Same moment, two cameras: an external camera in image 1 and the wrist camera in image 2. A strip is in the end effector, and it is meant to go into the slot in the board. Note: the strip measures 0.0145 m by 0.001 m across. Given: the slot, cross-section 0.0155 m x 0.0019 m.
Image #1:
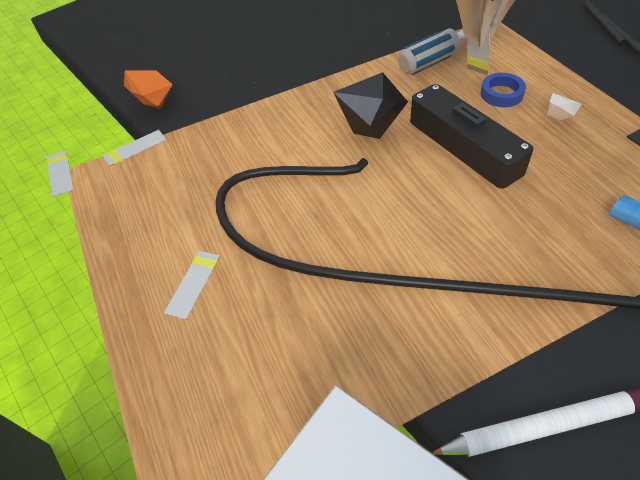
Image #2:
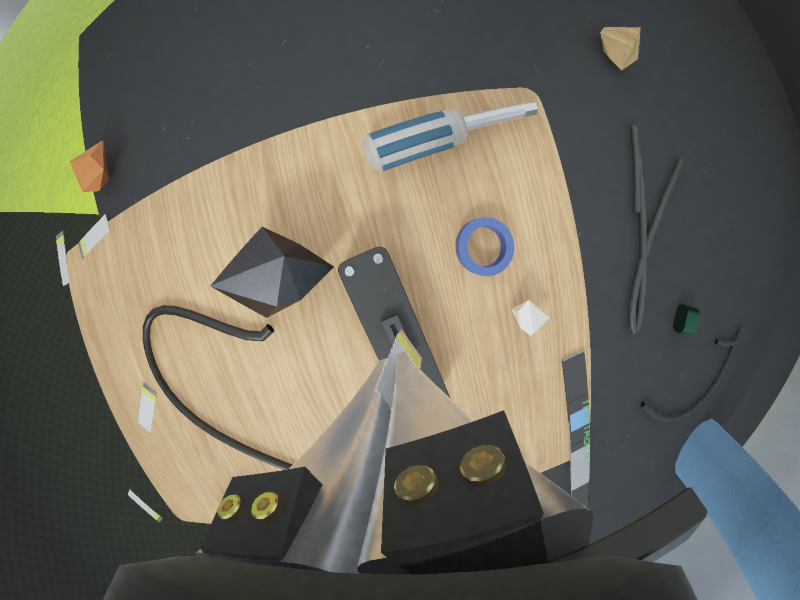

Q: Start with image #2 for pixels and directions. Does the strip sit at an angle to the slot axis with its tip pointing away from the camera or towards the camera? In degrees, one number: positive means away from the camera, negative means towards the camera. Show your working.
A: Tip at (410, 344)
10 mm back along its center line: (407, 354)
If it were straight, that would be at (412, 352)
The difference has a component of 0.9 px away from the camera
At about 2.6 px/mm, that's 0.9 / 2.6 = 0.3 mm
Its tail end leans asin(0.3 / 10) = 2° that way, so its tip points towards the camera
=> -2
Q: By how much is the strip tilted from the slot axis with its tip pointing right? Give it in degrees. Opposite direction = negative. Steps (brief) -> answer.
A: Tip at (410, 344)
10 mm back along its center line: (407, 354)
If it were straight, that would be at (412, 352)
The difference has a component of 5.3 px left
At about 2.78 px/mm, that's 5.3 / 2.78 = 1.9 mm
Its tail end leans asin(1.9 / 10) = 11° that way, so its tip points right
=> 11
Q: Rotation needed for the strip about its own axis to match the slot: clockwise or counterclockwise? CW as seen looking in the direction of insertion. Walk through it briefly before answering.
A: Across its tip, its midline runs from (400, 329) to (420, 358)
Matched to the slot, that would run from (403, 327) to (417, 360)
So it's rolled about 11° counterclockwise
=> Clockwise
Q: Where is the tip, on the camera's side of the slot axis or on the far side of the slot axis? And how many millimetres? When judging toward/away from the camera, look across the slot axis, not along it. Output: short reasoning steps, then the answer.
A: Image #2: tip at (410, 344), slot at (398, 339)
Image #1: tip at (477, 71), slot at (469, 112)
Let g be the gap along the axis, d the offset away from image #2's camera, and s the offset to the right in image #2
s ≈ 4.6 mm
In image #2 it looks 2.6 mm out along the axis: 0.29 g + 0.95 d - 0.05 s = 2.6
In image #1 it looks 25.8 mm out along the axis: 0.79 g - 0.47 d + 0.39 s = 25.8
Solving: g = 27.2 mm, d = -5.3 mm
=> Camera's side, 5.3 mm
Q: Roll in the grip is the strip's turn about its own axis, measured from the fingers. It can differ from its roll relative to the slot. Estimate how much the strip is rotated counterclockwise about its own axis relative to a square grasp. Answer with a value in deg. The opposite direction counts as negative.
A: 12
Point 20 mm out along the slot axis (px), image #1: (474, 87)
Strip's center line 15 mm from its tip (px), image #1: (477, 52)
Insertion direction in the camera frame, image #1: [0.07, 0.62, 0.78]
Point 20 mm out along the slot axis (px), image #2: (400, 353)
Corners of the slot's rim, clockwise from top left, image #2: (390, 325), (394, 324), (406, 352), (403, 354)
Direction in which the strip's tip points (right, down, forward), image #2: [0.13, -0.24, 0.96]
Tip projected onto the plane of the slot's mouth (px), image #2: (406, 326)
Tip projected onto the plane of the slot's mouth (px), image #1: (470, 106)
